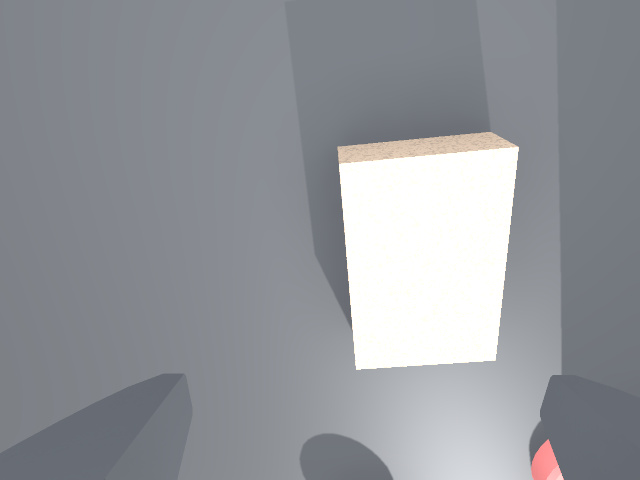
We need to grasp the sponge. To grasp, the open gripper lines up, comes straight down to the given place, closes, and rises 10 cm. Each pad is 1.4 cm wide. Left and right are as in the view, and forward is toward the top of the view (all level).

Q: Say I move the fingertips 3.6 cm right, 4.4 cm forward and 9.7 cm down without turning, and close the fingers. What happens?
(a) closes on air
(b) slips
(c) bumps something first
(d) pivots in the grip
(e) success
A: e
